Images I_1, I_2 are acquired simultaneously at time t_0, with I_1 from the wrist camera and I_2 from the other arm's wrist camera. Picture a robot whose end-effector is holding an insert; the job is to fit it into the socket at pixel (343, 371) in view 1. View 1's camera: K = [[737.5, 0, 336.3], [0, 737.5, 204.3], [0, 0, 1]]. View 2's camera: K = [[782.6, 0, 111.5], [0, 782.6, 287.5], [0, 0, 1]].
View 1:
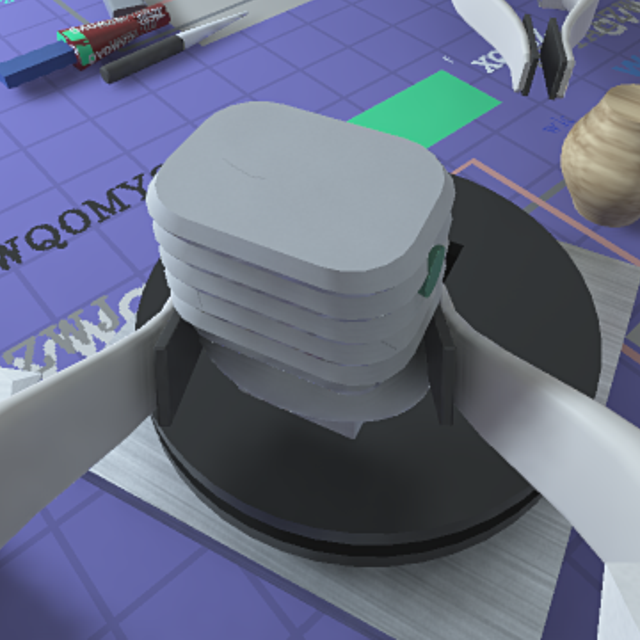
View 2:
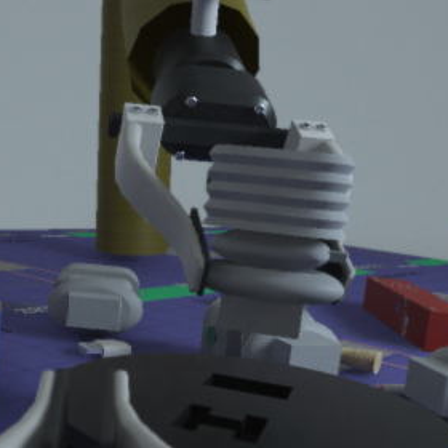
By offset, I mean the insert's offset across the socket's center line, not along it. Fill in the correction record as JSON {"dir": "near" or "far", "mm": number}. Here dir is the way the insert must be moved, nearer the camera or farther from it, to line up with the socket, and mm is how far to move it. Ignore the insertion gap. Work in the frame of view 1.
{"dir": "far", "mm": 16}
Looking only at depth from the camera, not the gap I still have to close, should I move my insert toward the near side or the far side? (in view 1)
Toward the far side.
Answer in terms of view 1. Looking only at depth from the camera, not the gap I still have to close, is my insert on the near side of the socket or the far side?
It's on the near side.
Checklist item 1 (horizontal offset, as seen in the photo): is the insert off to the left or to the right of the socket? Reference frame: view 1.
Left
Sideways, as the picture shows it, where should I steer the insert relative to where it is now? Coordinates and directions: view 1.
Further right
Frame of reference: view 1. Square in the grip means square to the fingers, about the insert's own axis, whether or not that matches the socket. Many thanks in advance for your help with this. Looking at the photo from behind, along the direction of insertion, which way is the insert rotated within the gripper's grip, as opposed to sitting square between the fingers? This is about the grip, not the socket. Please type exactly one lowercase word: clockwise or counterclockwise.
clockwise
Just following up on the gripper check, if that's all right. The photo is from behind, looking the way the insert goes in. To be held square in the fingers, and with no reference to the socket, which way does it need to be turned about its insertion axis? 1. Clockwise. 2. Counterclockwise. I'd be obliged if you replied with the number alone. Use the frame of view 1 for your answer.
2
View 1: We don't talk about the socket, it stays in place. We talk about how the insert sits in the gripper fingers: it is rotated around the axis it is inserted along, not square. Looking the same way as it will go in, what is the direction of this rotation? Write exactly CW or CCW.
CW
